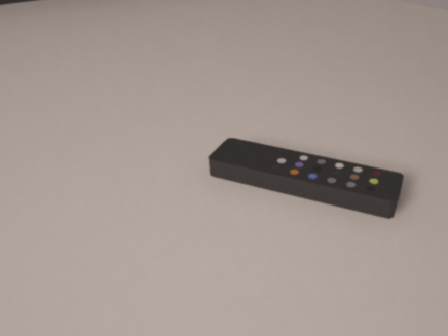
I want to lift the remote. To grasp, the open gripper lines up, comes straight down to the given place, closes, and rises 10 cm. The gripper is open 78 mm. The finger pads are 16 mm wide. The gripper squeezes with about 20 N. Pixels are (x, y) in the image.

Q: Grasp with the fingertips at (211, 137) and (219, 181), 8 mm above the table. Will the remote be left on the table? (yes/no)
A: yes
